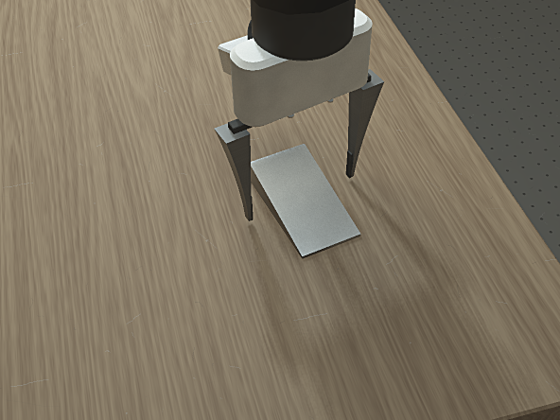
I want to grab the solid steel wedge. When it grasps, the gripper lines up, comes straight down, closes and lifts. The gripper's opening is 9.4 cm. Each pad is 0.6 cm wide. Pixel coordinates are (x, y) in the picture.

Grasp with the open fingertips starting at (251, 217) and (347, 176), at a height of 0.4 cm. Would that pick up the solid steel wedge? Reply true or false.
true
